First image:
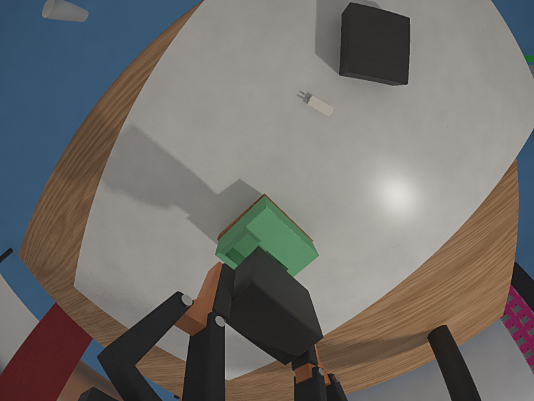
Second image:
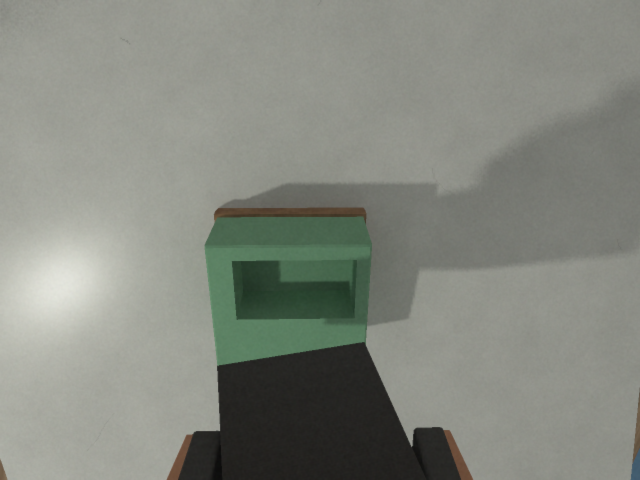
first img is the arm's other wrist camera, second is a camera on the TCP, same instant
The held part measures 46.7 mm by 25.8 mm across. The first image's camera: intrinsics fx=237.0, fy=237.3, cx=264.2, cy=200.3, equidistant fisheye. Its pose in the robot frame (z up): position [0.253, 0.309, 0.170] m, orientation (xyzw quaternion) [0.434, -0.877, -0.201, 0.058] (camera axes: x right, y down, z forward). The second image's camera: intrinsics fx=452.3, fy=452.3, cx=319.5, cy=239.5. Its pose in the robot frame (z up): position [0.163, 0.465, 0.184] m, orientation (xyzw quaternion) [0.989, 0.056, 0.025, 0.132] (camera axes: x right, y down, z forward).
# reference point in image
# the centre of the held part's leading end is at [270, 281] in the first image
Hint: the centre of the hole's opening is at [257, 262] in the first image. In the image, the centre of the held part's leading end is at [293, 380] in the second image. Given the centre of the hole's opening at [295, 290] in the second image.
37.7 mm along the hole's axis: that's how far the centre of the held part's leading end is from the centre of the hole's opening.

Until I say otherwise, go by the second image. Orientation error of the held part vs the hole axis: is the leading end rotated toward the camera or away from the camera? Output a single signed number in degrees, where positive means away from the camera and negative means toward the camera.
-5

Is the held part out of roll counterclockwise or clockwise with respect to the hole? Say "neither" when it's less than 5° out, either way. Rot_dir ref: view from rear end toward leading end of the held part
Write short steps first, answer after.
Across its leading end, its midline runs from [223, 392] to [359, 369]
Matched to the hole, that would run from [223, 391] to [359, 369]
So it's rolled about 1° counterclockwise
Answer: neither

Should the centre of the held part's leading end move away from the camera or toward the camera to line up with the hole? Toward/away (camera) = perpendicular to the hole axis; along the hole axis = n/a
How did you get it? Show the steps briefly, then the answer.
The second image: leading end at [293, 380], hole at [295, 290]
The first image: leading end at [270, 281], hole at [257, 262]
Let g be the gap along the axis, d the offset away from the second image's camera, and s the offset to the right in the second image
s ≈ 0.3 mm
In the second image it looks 29.3 mm out along the axis: 0.52 g + 0.86 d = 29.3
In the first image it looks 13.3 mm out along the axis: 0.53 g - 0.56 d - 0.63 s = 13.3
Solving: g = 37.5 mm, d = 11.4 mm
Answer: Toward

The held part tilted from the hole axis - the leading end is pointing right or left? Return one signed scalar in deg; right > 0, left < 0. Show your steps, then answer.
Leading end at [293, 380]
30 mm back along its center line: [313, 463]
If it were straight, that would be at [291, 458]
The difference has a component of 21.8 px right
At about 3.69 px/mm, that's 21.8 / 3.69 = 5.9 mm
Its rear end leans asin(5.9 / 30) = 11° that way, so its leading end points left
Answer: -11

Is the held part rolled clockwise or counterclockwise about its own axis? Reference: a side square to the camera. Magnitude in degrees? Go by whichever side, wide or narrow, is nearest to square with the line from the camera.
8° clockwise

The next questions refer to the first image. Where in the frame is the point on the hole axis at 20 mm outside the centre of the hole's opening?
[257, 276]

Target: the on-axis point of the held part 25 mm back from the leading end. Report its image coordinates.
[270, 299]

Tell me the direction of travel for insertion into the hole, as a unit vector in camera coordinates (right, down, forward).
[-0.05, -0.29, 0.95]

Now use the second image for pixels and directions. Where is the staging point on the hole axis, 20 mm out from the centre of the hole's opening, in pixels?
[294, 320]

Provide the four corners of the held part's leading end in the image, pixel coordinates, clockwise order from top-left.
[219, 365], [361, 342], [357, 393], [227, 417]

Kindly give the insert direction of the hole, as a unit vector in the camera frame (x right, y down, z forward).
[-0.03, -0.42, 0.91]

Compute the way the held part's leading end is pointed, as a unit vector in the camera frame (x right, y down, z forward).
[-0.23, -0.50, 0.84]

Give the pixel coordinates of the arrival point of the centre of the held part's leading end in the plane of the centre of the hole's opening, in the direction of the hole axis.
[295, 315]

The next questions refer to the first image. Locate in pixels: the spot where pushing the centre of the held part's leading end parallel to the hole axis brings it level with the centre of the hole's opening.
[267, 253]

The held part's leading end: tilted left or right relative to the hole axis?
Right

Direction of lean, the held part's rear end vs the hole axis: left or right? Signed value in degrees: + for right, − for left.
-3

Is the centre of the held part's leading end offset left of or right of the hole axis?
Right

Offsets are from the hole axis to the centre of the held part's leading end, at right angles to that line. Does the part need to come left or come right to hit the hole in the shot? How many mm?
Left, 8.7 mm
